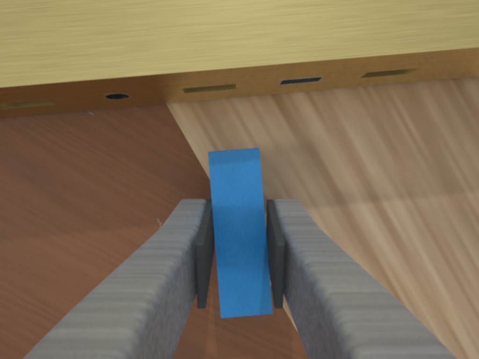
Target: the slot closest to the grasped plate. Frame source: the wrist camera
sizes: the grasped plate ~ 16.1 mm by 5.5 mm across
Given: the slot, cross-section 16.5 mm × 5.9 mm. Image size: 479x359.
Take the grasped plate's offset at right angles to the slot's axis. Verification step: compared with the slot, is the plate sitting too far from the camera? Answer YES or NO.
YES
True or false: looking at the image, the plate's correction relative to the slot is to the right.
False
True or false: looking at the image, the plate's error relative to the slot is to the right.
True
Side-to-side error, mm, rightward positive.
5.5 mm
